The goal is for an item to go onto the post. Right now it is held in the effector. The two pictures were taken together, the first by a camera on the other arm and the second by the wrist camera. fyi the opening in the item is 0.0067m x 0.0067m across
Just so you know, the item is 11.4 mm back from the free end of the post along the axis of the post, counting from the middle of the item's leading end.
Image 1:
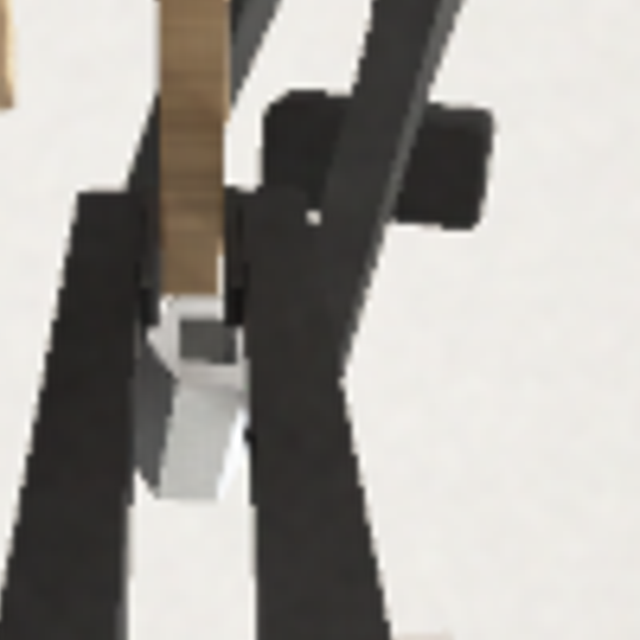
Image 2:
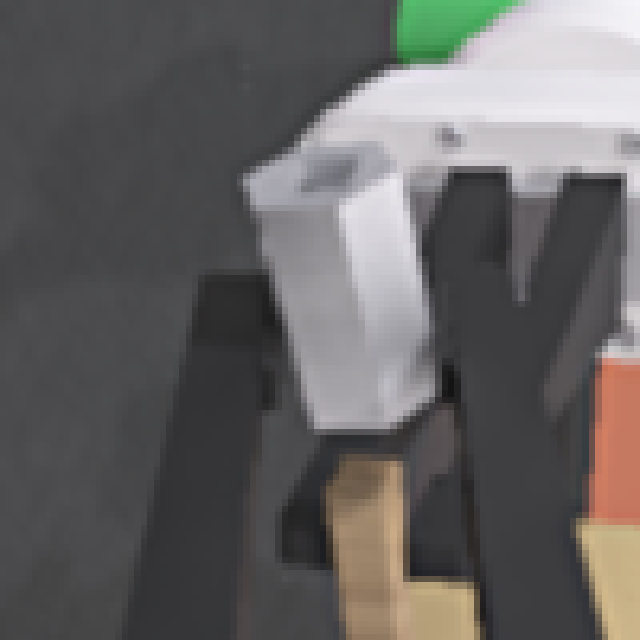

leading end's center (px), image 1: [208, 340]
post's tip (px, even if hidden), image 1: [191, 279]
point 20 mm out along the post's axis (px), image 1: [191, 385]
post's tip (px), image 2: [362, 475]
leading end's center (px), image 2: [370, 390]
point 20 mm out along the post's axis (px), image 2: [344, 315]
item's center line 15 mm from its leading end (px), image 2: [340, 260]
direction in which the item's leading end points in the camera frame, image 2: [0.19, 0.85, 0.49]
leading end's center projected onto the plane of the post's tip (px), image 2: [379, 478]
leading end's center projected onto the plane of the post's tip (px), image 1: [209, 276]
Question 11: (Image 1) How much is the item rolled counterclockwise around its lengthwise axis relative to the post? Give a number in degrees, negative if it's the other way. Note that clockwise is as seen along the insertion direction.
-1
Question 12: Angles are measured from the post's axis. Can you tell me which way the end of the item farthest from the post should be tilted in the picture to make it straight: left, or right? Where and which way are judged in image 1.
Right
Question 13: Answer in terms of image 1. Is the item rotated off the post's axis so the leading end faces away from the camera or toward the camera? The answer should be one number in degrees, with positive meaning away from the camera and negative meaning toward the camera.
+1
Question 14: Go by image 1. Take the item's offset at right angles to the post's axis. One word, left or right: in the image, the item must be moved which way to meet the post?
left
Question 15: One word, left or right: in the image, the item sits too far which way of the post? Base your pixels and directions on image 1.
right
